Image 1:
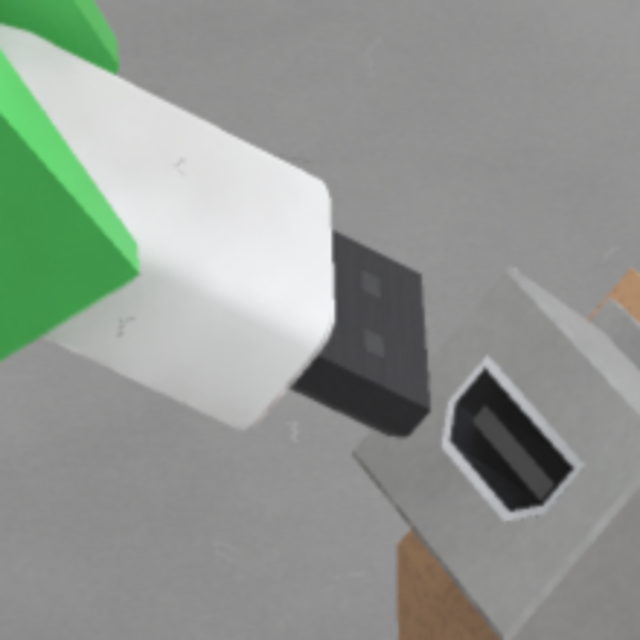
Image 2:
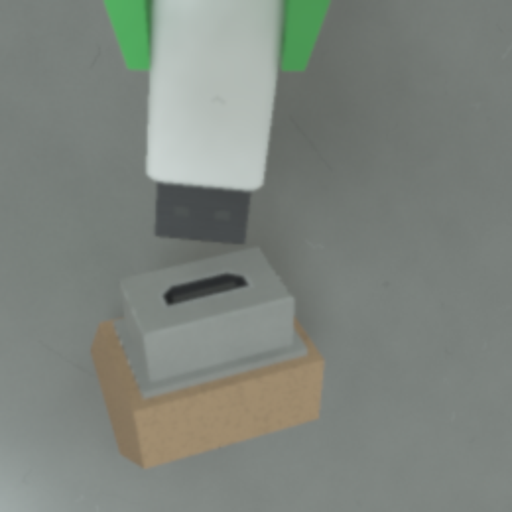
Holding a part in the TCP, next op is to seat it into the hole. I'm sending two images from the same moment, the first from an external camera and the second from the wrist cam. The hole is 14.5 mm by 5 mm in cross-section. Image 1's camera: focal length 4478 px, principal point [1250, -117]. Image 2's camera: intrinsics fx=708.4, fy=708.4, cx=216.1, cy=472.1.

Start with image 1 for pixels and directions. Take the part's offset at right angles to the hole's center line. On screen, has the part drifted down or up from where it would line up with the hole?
Up
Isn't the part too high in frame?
Yes
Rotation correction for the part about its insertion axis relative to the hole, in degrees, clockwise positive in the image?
-20
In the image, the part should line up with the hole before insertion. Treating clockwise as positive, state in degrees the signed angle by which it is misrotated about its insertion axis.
+20°
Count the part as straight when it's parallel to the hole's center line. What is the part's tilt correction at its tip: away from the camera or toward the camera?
The tip needs 13° away from the camera.
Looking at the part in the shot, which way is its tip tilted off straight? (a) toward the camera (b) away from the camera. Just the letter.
a
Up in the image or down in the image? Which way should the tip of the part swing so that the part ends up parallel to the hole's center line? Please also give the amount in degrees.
Down, 7°
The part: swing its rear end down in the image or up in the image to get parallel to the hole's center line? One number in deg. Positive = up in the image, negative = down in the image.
+7
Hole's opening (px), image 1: [504, 446]
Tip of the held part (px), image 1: [408, 365]
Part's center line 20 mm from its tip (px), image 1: [138, 233]
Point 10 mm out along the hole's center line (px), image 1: [401, 376]
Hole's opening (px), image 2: [204, 287]
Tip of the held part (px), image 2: [200, 236]
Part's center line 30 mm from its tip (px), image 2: [218, 9]
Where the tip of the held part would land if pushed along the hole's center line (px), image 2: [203, 291]
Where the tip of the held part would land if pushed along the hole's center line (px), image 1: [516, 438]
